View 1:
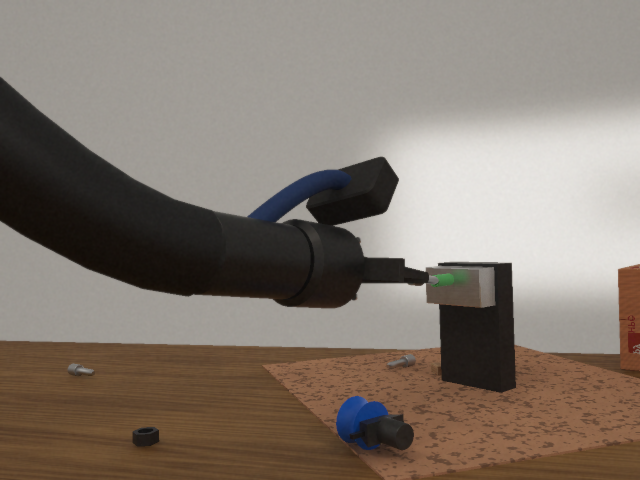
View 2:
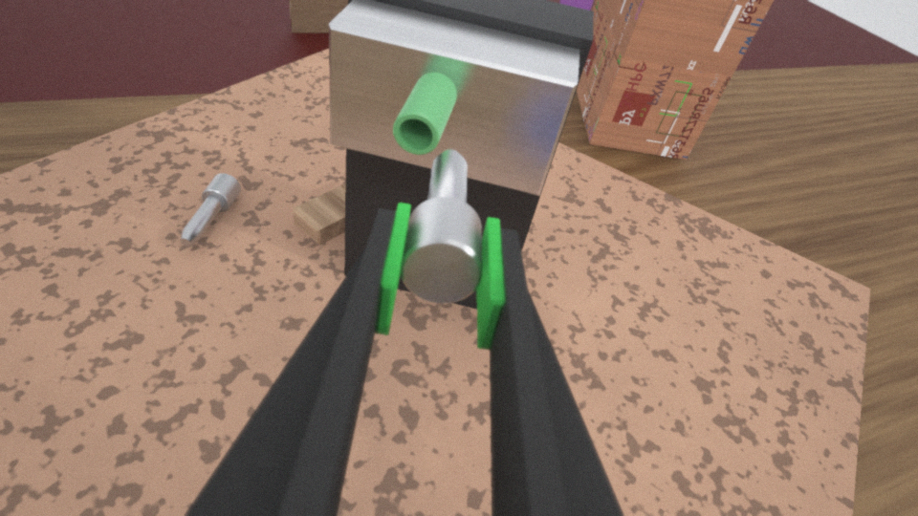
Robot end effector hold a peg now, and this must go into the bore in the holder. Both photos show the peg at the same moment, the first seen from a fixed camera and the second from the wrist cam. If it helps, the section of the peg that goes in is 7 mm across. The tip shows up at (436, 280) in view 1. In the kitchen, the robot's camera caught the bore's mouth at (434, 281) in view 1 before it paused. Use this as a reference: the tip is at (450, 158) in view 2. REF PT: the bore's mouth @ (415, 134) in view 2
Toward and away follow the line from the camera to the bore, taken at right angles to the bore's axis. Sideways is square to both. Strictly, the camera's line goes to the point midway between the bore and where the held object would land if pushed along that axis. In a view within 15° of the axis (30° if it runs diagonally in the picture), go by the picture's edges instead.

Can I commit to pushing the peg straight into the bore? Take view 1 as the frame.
Not yet. Tilt the peg's rear end 7° down in the image and 9° farther from the camera, pivoting on its tip. Shift the peg 9.5 mm farther from the camera. Then push it straight in.
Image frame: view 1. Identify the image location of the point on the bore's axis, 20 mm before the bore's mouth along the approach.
(418, 283)
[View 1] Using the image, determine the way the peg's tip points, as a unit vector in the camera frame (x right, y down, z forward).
[0.67, 0.11, 0.74]
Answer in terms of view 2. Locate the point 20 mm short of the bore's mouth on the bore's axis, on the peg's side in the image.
(390, 186)
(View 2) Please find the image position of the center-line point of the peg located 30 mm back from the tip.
(443, 239)
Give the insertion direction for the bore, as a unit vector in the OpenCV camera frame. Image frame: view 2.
[0.19, -0.67, 0.71]
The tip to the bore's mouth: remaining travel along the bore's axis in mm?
8.0 mm
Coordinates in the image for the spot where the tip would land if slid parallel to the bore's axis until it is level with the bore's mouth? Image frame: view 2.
(457, 139)
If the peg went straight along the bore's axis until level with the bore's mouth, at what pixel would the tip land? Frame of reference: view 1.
(442, 279)
